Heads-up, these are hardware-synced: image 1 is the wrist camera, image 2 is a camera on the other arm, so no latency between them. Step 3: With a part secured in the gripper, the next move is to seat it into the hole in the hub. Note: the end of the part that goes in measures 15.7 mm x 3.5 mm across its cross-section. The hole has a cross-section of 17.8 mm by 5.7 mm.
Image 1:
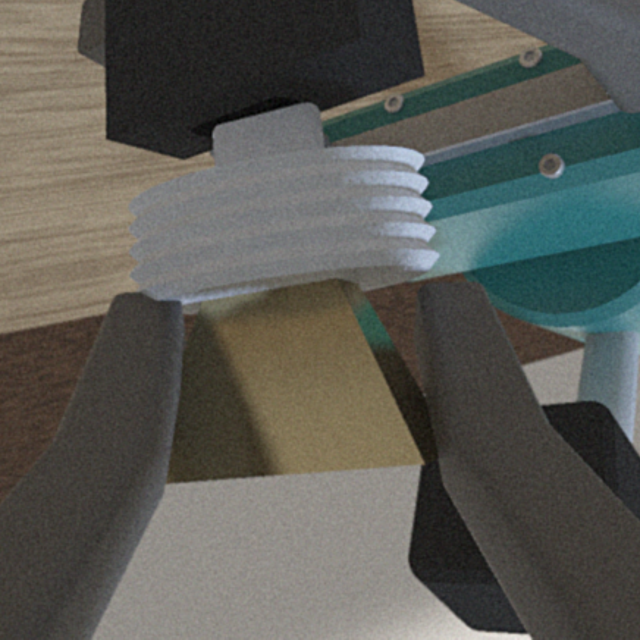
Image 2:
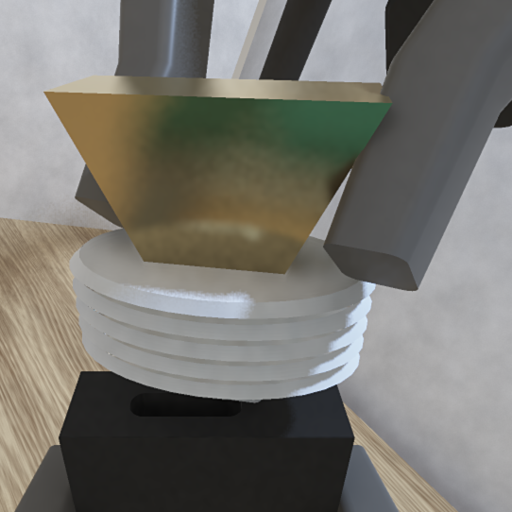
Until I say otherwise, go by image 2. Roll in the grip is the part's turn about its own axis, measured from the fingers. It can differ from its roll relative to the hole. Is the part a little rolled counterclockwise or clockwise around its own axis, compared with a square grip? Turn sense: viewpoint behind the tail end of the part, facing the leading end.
Counterclockwise
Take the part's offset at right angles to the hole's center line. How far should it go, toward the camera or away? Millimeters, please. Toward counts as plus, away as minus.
+1 mm
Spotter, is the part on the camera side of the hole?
No
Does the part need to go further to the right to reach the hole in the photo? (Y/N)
N
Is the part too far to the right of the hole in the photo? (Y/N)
Y
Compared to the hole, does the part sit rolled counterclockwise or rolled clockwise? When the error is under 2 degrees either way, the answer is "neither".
Clockwise
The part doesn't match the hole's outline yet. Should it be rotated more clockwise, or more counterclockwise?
It should be rotated more counterclockwise.
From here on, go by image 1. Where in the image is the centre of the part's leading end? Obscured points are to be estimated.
(265, 118)
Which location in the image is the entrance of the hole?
(243, 117)
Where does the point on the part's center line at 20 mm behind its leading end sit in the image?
(277, 265)
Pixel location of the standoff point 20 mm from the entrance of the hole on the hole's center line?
(254, 259)
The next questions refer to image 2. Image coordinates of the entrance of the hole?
(186, 404)
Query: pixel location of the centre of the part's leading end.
(215, 390)
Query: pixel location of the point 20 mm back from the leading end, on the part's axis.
(217, 278)
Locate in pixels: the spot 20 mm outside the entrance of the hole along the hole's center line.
(182, 294)
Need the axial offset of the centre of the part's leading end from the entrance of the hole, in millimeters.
2
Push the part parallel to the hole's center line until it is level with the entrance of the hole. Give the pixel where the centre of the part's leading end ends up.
(215, 399)
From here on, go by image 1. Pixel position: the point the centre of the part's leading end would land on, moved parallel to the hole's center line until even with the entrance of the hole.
(264, 105)
